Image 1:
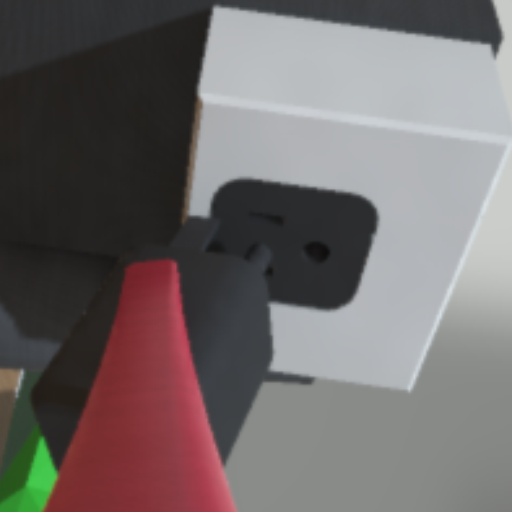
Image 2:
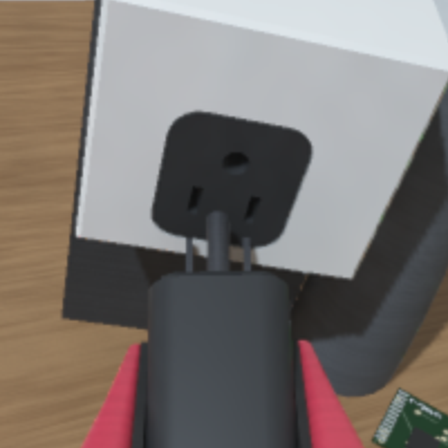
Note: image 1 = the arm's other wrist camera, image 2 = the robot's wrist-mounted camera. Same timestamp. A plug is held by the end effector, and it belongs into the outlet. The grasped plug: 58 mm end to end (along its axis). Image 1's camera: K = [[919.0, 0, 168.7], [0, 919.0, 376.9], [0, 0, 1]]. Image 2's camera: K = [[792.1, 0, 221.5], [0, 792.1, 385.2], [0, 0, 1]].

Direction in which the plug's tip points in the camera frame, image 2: [-0.02, -0.92, 0.39]
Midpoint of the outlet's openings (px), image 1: (286, 248)
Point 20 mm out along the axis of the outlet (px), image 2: (232, 250)
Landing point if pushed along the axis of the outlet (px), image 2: (217, 224)
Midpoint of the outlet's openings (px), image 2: (229, 186)
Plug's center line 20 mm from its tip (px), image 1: (196, 312)
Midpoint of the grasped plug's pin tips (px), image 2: (217, 231)
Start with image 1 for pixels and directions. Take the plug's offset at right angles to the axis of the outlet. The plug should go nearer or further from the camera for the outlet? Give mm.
Further, 1.2 mm.
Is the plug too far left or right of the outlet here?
left
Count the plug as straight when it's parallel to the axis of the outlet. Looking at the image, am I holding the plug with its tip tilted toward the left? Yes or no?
No
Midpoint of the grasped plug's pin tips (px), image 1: (232, 247)
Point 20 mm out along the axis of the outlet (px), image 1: (283, 315)
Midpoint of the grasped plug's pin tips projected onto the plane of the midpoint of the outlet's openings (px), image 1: (233, 240)
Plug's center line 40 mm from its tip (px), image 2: (220, 400)
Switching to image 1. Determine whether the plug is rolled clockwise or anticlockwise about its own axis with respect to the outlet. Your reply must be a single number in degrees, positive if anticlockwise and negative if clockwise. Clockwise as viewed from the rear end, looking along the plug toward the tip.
14
